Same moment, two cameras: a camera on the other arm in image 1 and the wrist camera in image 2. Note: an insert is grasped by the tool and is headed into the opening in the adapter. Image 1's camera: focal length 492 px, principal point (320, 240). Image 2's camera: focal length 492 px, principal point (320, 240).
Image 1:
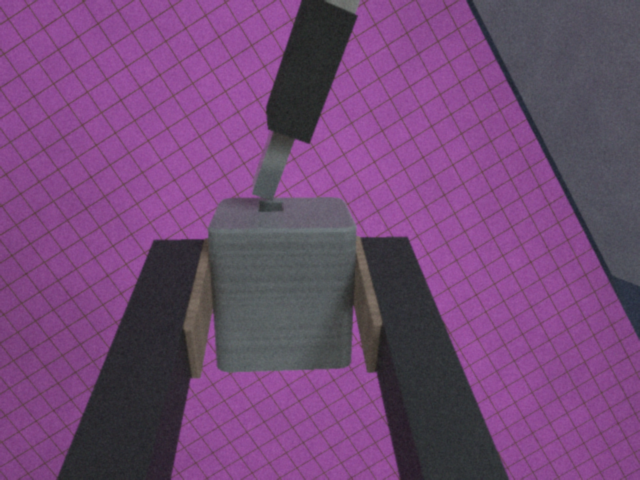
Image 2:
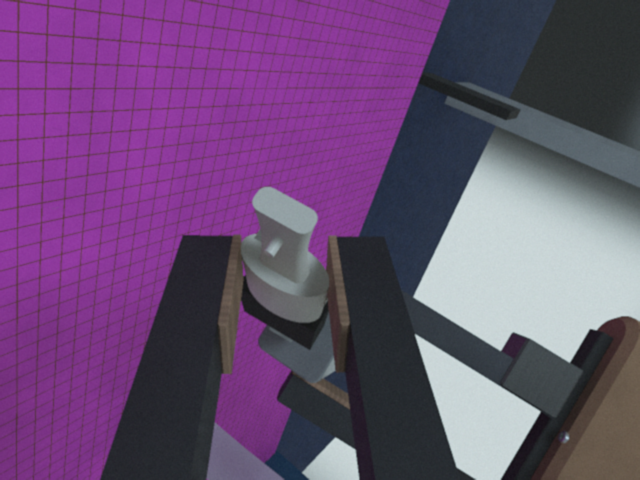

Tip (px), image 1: (261, 191)
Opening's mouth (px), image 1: (270, 205)
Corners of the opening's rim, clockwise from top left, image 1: (259, 201), (282, 200), (282, 211), (258, 211)
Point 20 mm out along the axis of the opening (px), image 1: (269, 134)
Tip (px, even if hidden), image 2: (284, 330)
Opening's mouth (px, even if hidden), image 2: (292, 327)
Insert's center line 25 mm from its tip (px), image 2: (284, 315)
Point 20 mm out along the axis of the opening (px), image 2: (279, 328)
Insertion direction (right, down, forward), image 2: [0.19, 0.15, 0.97]
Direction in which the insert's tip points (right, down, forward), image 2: [-0.07, 0.39, 0.92]
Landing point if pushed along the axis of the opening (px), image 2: (286, 330)
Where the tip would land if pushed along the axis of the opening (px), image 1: (262, 204)

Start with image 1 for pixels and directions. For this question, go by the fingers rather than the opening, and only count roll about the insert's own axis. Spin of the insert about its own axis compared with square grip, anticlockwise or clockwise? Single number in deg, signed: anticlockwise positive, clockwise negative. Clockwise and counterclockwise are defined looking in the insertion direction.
-31

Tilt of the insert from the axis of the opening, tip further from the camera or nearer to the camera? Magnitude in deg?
6 deg further

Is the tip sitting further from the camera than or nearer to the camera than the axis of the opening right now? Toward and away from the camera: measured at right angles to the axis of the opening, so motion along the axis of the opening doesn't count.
Further

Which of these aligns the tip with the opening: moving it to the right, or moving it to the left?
Right

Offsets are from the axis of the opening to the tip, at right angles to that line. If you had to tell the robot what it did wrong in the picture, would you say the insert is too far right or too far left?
I'd say it's too far left.
